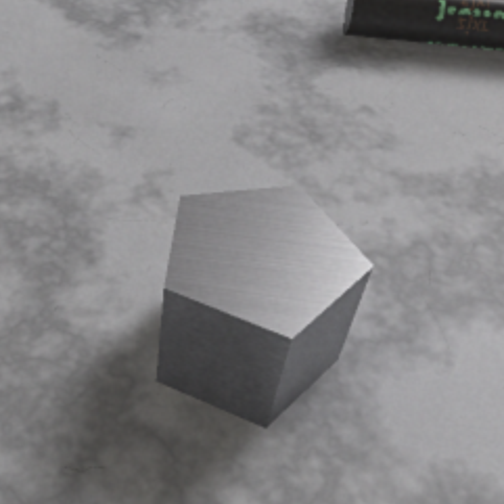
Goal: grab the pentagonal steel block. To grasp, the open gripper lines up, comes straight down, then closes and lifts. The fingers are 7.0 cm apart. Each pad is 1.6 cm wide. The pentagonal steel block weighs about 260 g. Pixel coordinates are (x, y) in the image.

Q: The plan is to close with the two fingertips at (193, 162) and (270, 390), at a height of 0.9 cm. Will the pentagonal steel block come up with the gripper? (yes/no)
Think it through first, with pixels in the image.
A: Way in: a finger hits the pentagonal steel block at (291, 340).
Answer: no
